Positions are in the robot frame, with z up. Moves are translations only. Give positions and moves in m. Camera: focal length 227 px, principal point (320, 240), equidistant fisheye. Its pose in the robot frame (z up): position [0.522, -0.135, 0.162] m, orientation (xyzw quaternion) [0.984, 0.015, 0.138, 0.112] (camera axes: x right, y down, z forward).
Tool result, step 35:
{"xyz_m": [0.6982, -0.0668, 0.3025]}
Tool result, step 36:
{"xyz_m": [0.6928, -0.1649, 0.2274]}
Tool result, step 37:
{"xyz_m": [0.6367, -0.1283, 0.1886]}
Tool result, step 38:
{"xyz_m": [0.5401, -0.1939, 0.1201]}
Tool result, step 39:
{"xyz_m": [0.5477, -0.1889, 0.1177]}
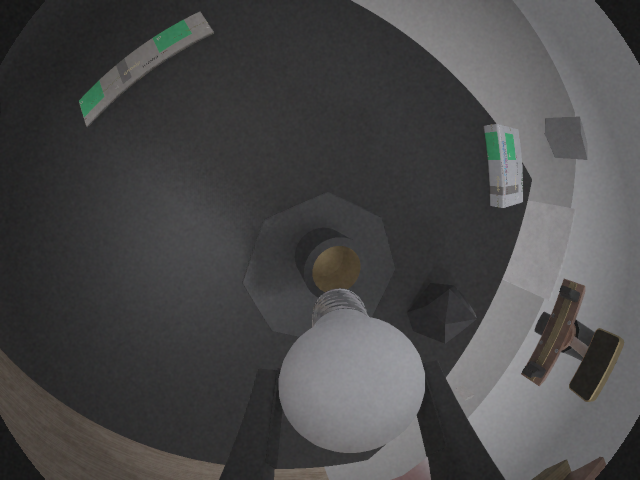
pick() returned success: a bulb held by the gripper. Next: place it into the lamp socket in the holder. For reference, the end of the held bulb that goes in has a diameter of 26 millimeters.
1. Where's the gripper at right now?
[0.5477, -0.1889, 0.1177]

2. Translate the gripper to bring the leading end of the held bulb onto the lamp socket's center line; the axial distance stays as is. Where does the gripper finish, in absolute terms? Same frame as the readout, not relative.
[0.5507, -0.1726, 0.1177]

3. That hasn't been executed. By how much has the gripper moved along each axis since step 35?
[-0.1505, -0.1221, -0.1848]

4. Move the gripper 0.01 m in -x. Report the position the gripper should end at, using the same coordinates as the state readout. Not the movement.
[0.5377, -0.1889, 0.1177]
